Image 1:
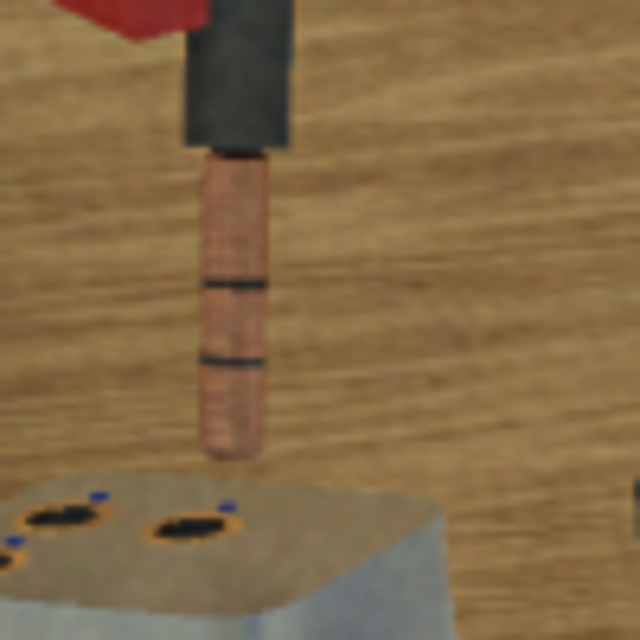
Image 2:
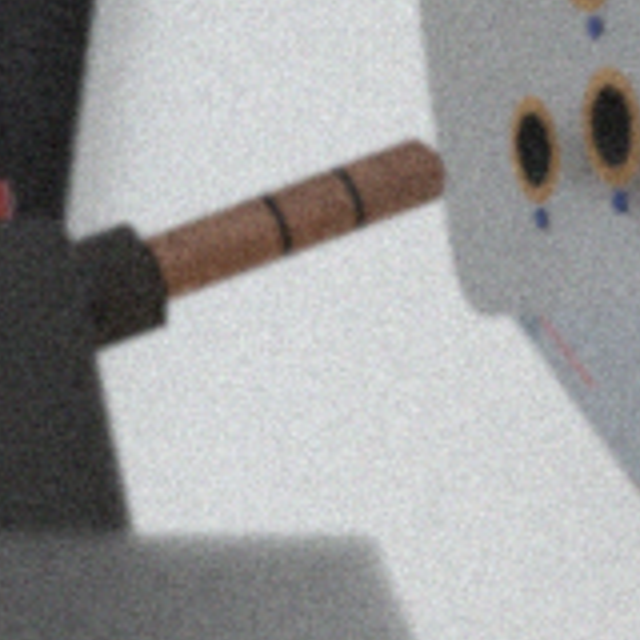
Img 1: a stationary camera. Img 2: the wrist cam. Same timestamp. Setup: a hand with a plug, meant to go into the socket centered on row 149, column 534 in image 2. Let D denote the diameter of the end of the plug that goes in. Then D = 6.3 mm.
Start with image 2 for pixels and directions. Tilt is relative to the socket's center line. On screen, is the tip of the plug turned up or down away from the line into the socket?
up

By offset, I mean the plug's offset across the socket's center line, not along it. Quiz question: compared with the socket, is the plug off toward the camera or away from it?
Away from it

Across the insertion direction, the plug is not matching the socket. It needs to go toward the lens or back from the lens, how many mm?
Toward the lens, 5.4 mm.

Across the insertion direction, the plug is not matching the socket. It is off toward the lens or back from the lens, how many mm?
Back from the lens, 5.4 mm.

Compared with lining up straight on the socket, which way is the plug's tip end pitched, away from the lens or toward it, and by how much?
Away from the lens, 2°

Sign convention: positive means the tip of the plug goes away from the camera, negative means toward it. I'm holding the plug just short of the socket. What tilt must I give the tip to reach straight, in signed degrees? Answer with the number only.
-2

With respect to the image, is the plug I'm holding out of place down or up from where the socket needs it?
down

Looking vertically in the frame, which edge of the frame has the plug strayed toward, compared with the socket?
The bottom edge

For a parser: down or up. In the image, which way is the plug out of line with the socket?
down
